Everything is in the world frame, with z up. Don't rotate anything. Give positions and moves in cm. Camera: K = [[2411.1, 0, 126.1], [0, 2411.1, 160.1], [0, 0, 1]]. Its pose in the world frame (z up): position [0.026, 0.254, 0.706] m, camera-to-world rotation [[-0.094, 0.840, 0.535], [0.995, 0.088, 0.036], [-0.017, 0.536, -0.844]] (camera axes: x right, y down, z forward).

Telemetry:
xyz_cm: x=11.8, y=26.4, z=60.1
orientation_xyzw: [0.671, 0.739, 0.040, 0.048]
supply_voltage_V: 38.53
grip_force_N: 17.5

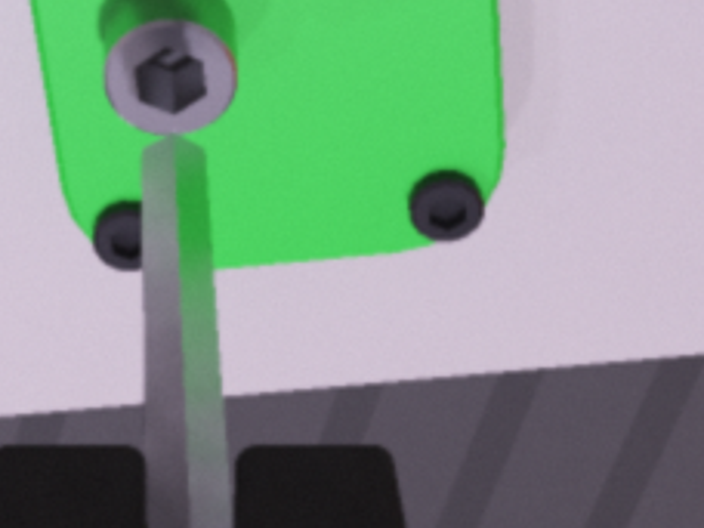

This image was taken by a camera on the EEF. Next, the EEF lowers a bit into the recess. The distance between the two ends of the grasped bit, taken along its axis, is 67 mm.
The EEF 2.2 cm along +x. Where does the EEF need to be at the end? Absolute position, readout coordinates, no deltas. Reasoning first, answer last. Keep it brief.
Now at x=11.8, y=26.4, z=60.1
Move by x=2.2, y=0.0, z=0.0
x: 11.8 + 2.2 = 14.0
y: 26.4 + 0.0 = 26.4
z: 60.1 + 0.0 = 60.1
Final answer: x=14.0, y=26.4, z=60.1

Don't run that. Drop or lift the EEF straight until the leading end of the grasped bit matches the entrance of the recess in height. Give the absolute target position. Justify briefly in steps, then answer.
Now at x=11.8, y=26.4, z=60.1
Move by x=0.0, y=0.0, z=-1.0
x: 11.8 + 0.0 = 11.8
y: 26.4 + 0.0 = 26.4
z: 60.1 - 1.0 = 59.1
Final answer: x=11.8, y=26.4, z=59.1
